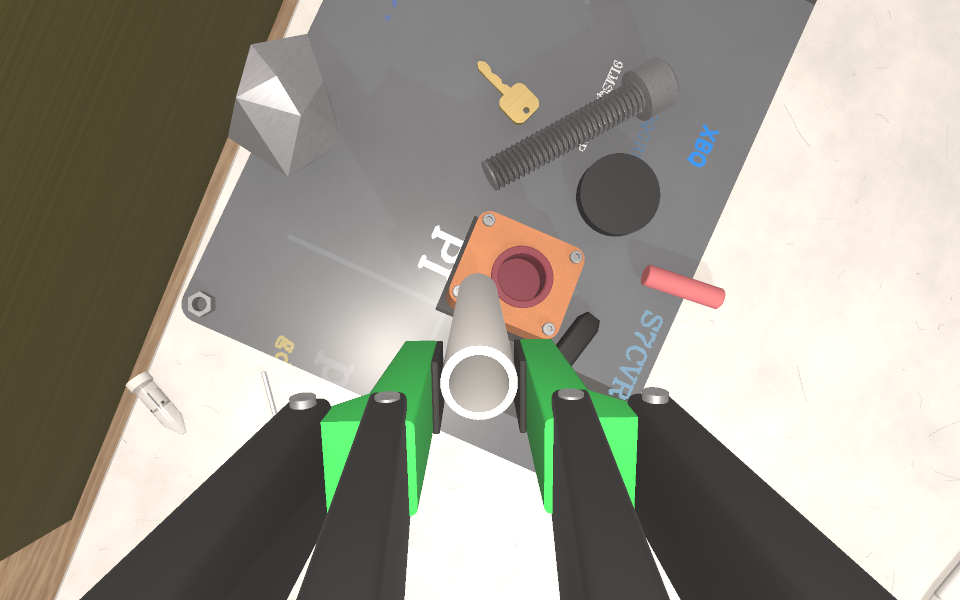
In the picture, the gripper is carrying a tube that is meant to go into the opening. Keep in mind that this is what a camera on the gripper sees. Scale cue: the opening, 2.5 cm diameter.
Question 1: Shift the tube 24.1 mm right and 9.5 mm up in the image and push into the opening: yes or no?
No. Tilt the tube's back end 6 deg right and 18 deg up in the image, pivoting on its tip. Then make that move, and slide it straight in.
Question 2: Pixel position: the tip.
[477, 292]
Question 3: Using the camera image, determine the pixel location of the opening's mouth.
[522, 276]
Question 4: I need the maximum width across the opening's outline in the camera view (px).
48 px
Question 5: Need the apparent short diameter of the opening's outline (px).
46 px
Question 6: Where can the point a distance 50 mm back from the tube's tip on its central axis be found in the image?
[478, 312]
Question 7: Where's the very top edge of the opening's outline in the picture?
[522, 252]
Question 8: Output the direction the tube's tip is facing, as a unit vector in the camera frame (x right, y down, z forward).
[-0.01, -0.18, 0.98]
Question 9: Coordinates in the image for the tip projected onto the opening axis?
[524, 274]
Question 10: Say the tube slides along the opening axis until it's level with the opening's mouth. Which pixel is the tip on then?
[476, 293]
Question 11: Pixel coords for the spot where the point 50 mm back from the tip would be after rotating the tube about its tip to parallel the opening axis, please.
[491, 275]
